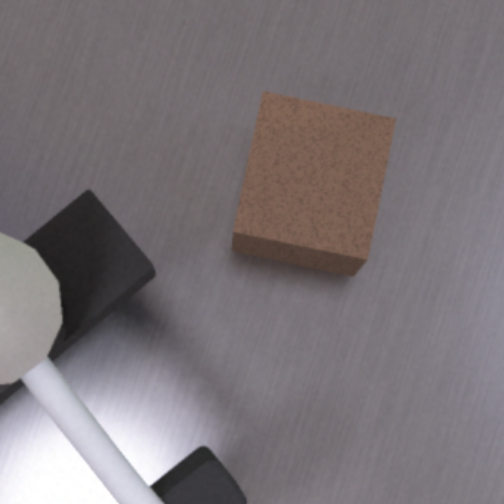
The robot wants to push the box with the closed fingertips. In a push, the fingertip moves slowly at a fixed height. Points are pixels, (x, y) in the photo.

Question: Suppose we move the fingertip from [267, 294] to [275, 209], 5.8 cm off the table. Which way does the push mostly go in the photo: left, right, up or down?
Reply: up

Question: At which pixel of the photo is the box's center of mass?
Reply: [310, 187]

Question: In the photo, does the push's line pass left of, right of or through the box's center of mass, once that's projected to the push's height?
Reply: Left of it

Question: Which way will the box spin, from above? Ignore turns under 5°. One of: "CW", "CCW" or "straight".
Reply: CW
